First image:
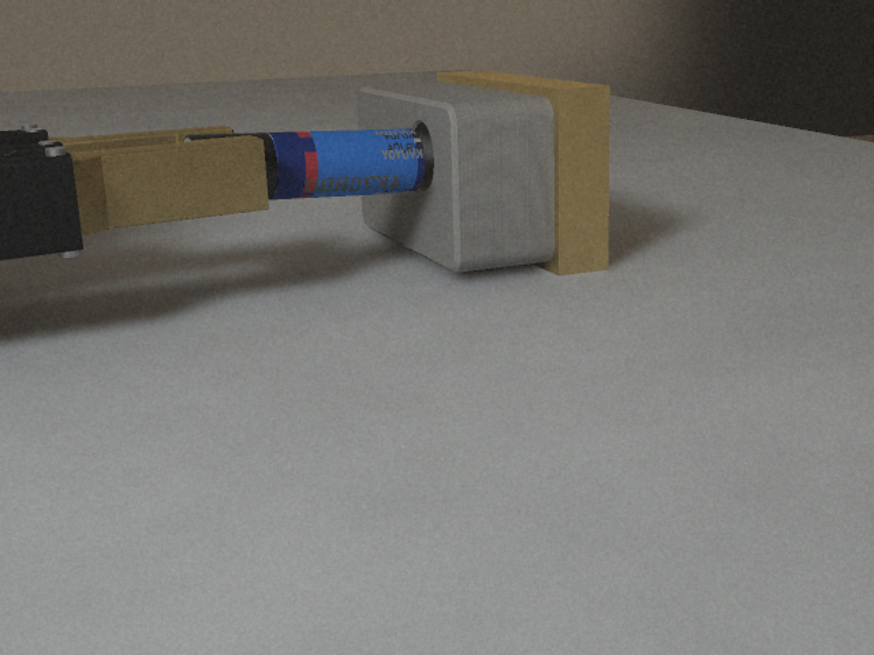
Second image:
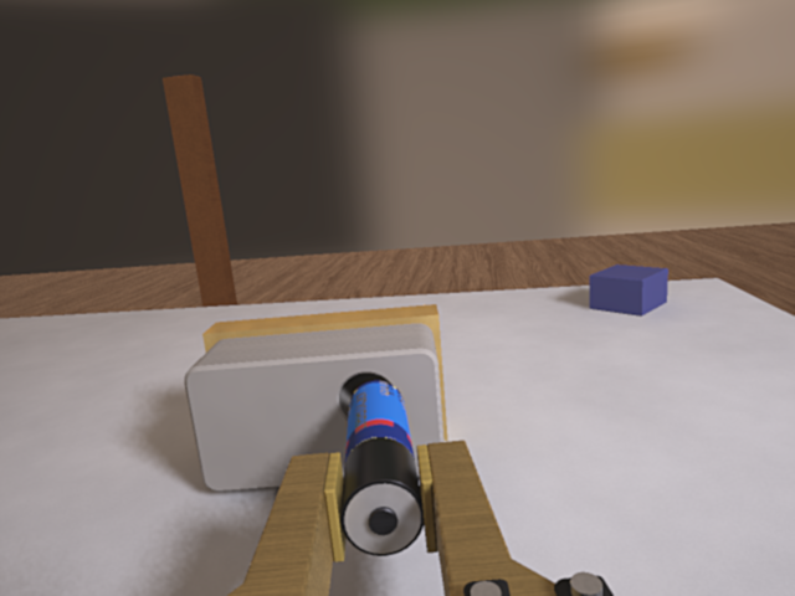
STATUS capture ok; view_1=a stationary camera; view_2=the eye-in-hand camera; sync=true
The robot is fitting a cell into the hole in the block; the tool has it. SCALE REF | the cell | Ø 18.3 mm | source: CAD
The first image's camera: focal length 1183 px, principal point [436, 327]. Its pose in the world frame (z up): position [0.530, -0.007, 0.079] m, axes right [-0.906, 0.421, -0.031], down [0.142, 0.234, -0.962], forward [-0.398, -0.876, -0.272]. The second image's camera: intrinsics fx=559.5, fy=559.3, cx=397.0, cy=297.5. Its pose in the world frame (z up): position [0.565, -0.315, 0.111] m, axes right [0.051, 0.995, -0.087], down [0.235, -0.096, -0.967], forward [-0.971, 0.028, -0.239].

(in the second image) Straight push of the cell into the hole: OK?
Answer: No. Tilt the cell's back end 3° left and 4° away from the camera, pivoting on its leading end. Shift the cell 3.6 mm left. Then slide it straight in.
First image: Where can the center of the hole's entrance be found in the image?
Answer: [421, 155]
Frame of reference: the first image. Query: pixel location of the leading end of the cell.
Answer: [412, 160]
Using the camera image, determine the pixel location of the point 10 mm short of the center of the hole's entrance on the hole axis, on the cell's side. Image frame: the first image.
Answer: [388, 158]
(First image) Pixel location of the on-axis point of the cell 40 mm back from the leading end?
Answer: [279, 165]
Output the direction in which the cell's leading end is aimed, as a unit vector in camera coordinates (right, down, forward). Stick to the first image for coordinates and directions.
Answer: [0.90, -0.09, 0.42]
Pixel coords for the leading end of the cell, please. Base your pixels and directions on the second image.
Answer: [376, 406]
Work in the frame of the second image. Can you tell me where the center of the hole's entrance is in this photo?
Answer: [366, 400]
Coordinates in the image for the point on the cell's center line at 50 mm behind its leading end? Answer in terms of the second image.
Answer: [381, 484]
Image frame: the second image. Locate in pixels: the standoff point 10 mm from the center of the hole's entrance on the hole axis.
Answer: [364, 413]
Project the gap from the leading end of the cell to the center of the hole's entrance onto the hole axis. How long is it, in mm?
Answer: 4.1 mm
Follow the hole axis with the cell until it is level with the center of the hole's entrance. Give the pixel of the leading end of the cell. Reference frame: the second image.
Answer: [377, 401]
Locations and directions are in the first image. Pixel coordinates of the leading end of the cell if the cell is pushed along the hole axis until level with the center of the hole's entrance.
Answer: [425, 159]
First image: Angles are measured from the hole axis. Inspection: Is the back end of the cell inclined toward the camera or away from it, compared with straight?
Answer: The back end is inclined 4° toward the camera.
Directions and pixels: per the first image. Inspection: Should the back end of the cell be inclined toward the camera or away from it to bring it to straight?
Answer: The back end should be inclined 4° away from the camera.
